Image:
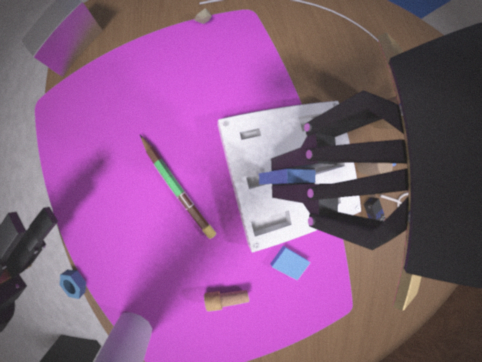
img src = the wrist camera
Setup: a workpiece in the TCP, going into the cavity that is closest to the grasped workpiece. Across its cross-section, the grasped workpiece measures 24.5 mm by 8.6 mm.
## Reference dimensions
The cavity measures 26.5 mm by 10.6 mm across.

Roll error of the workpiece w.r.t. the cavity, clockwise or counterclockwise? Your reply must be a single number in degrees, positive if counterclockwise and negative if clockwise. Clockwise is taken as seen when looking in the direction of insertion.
-14

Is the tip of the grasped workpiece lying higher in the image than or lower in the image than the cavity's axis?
Higher

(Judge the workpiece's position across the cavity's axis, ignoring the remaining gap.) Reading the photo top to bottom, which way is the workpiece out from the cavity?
Toward the top
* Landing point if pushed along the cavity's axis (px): (267, 178)
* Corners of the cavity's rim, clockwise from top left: (245, 177), (274, 170), (277, 181), (248, 189)

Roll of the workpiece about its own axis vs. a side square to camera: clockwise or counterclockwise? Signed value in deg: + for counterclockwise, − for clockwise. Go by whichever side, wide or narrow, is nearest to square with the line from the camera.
-4
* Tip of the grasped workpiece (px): (272, 178)
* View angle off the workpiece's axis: 32°
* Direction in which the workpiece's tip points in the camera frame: [-0.39, 0.04, 0.92]

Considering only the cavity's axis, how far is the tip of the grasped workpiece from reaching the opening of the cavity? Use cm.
Hard to tell when looking along the axis: probably 0.70 to 2.50 cm. A side view would help.

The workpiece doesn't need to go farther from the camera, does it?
No, it doesn't.

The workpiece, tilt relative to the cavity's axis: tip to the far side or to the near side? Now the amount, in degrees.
14° to the near side

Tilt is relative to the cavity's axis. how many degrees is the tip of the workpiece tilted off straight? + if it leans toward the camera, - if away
+14°

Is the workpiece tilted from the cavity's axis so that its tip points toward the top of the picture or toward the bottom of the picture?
Down

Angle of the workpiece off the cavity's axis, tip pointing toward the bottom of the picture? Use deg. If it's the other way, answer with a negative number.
+6
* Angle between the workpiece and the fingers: 0°
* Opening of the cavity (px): (261, 179)
